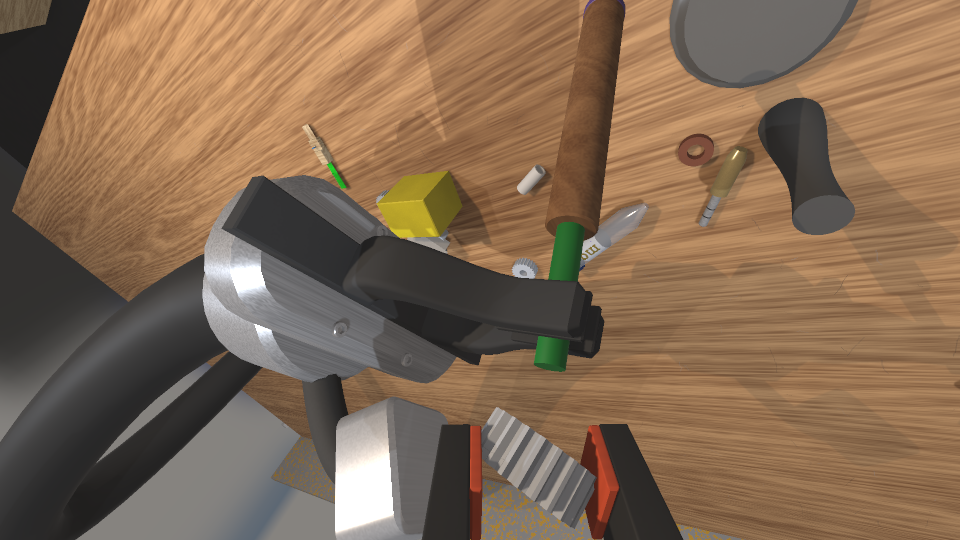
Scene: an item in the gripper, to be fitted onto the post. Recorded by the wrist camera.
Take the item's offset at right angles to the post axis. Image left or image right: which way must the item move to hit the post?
Image left
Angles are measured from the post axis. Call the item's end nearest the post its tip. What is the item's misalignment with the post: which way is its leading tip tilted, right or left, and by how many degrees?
Right, 22 degrees
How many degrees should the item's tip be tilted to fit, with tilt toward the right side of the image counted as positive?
-22°
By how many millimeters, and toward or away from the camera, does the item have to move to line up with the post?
6.4 mm away from the camera.
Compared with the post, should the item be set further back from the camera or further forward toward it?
Further back
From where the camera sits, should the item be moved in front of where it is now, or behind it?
behind
